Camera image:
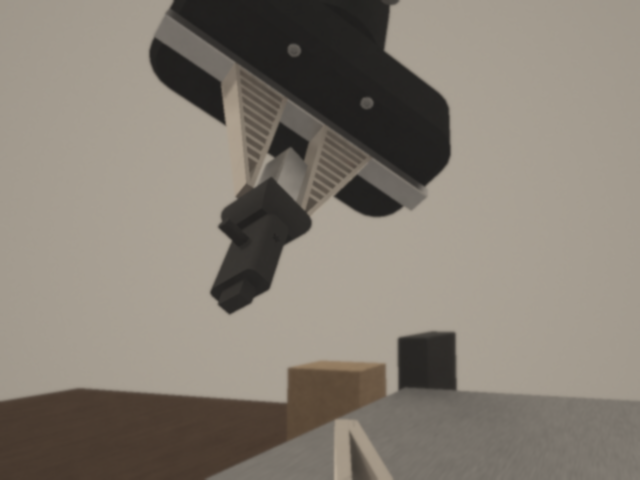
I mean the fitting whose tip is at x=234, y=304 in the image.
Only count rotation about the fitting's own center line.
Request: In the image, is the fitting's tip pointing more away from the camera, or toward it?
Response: toward
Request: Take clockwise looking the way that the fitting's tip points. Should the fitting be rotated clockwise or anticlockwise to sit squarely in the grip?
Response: clockwise
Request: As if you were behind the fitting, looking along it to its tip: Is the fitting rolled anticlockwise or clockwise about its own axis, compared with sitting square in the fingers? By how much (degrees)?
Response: anticlockwise, 14°
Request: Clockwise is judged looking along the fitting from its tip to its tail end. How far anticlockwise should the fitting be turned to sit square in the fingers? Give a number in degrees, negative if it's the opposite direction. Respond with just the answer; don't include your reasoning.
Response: 14
